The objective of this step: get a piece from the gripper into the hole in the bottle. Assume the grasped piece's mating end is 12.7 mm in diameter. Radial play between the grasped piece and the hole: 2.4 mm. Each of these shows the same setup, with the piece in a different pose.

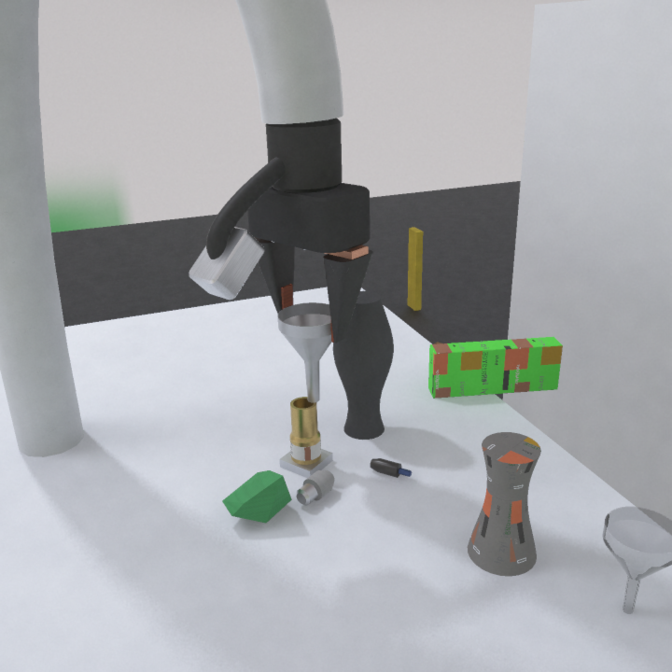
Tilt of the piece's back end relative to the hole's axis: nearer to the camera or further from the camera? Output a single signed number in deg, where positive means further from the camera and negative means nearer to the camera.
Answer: 0

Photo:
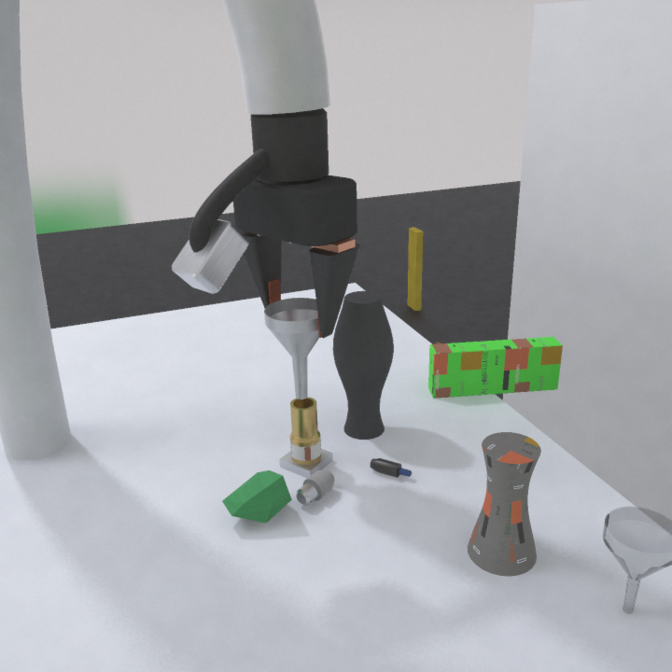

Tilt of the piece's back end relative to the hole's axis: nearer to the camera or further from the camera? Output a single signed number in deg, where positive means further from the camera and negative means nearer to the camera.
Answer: 0

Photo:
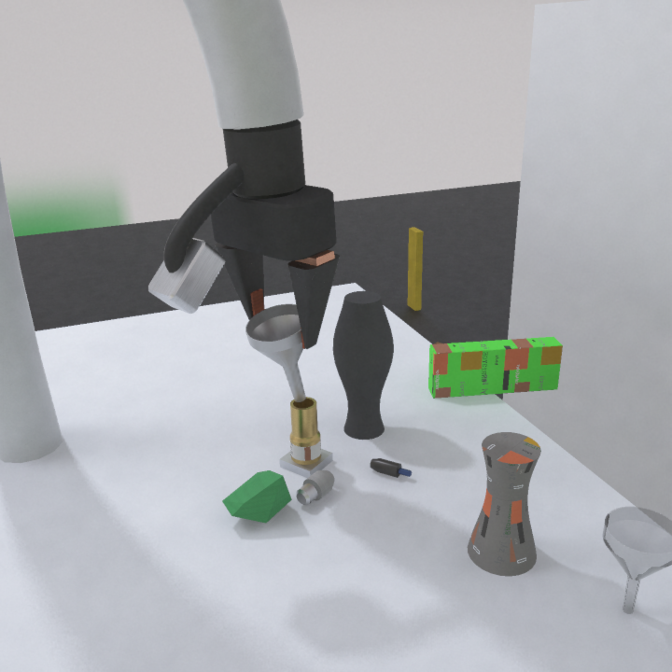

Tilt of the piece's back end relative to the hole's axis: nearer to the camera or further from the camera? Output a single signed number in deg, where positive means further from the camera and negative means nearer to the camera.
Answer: -10

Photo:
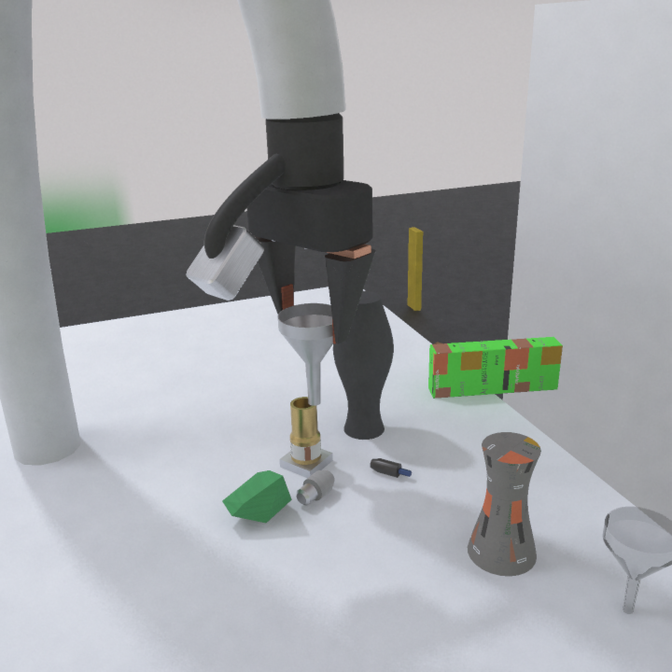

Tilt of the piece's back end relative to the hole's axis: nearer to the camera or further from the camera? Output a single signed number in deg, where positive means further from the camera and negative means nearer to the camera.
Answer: 0
